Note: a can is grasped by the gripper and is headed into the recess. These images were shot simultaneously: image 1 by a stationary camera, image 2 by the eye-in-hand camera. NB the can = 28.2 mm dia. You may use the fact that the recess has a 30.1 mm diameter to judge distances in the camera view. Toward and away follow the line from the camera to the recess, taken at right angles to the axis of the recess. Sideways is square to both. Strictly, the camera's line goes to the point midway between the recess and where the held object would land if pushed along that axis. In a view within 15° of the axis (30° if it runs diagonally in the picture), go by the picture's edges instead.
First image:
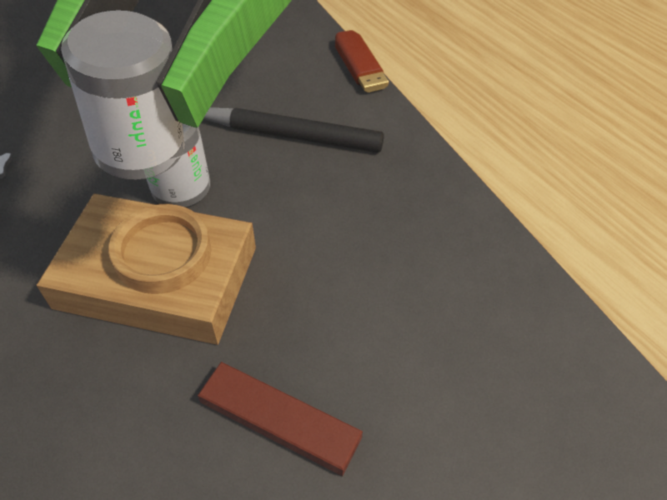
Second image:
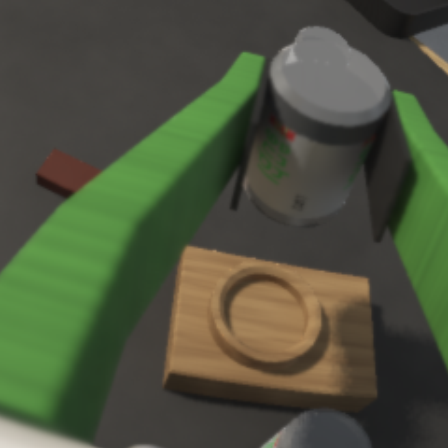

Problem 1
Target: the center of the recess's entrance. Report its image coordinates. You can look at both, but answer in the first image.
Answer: (158, 240)
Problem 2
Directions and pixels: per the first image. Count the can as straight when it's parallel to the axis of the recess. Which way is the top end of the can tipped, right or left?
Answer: It's tipped right.
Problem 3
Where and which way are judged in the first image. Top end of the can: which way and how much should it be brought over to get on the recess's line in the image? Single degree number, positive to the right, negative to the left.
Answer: -4°
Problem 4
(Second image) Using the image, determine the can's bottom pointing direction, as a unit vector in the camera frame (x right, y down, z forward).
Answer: [-0.25, 0.71, 0.66]
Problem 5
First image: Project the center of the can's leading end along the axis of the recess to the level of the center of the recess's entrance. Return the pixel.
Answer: (174, 258)
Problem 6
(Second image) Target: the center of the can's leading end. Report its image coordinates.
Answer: (293, 188)
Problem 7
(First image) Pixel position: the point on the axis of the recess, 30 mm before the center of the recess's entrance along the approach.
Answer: (140, 188)
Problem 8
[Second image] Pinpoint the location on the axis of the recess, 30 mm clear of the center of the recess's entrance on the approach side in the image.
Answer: (295, 266)
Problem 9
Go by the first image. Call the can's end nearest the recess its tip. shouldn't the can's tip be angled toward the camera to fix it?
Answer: yes
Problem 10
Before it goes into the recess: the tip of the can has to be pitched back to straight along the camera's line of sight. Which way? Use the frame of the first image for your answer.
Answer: Toward the lens
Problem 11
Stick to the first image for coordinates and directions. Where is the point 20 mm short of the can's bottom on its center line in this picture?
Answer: (129, 101)
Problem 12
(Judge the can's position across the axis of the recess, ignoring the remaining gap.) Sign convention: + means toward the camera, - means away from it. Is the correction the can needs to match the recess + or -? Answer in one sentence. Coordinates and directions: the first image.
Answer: The correction is -.
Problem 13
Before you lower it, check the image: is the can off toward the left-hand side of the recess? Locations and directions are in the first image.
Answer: No
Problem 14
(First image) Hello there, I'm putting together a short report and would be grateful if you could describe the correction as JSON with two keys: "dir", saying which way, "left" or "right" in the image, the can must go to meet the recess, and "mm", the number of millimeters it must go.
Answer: {"dir": "left", "mm": 3.6}
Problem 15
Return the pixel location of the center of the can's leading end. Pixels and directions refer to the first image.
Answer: (139, 150)
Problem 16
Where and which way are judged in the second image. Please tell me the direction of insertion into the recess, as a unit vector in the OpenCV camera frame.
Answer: [-0.34, 0.68, 0.65]
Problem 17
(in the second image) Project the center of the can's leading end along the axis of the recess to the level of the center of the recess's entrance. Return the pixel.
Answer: (242, 286)
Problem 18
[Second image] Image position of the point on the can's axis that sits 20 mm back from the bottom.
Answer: (311, 139)
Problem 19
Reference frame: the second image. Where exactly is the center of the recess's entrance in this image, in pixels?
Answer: (268, 309)
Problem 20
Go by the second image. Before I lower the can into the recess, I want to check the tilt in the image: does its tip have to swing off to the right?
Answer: No
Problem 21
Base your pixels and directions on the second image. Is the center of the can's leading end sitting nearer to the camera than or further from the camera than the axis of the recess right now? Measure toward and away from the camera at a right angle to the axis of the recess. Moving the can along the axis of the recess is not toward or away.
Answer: Further
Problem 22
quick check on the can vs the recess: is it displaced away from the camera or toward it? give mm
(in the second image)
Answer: away from the camera, 2.6 mm
